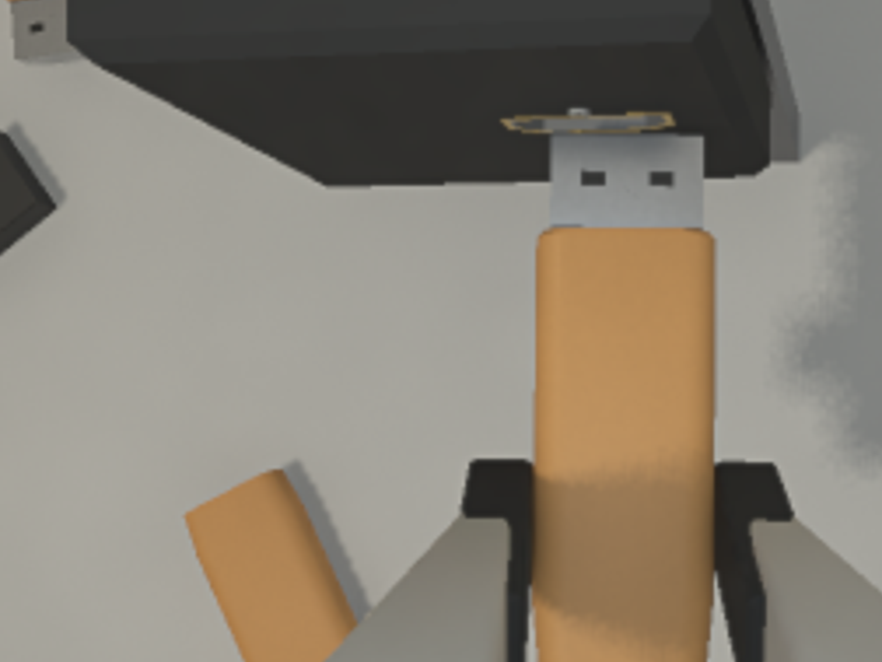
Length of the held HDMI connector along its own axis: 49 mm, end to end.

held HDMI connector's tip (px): x=626, y=137
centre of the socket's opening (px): x=589, y=123
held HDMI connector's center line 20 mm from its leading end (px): x=624, y=352
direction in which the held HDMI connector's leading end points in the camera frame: [0.01, -1.00, 0.06]
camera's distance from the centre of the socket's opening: 15.9 cm
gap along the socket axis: 2.2 mm
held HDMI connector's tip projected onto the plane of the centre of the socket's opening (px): x=627, y=114
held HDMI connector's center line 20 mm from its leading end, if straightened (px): x=624, y=352

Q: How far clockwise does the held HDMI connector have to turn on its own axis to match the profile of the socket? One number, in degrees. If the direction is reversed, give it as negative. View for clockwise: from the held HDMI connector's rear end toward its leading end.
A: -11

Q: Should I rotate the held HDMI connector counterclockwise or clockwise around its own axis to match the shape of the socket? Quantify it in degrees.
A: 11° counterclockwise

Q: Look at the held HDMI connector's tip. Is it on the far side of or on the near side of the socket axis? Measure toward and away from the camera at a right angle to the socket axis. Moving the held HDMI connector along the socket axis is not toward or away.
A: near side

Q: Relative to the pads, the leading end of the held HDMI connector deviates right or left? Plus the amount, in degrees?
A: 0°

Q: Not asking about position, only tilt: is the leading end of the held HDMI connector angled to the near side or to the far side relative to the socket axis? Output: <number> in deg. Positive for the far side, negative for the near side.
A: 0
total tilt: 0°
